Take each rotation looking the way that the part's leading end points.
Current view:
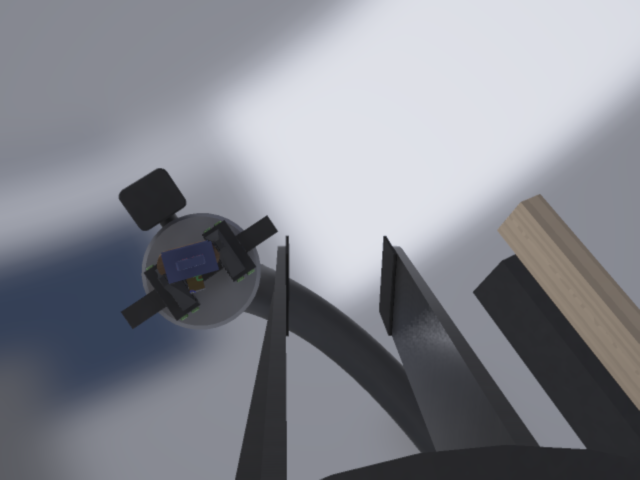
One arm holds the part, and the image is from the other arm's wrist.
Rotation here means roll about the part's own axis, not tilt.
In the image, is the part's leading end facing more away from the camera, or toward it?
toward
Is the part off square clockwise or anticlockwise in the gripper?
anticlockwise
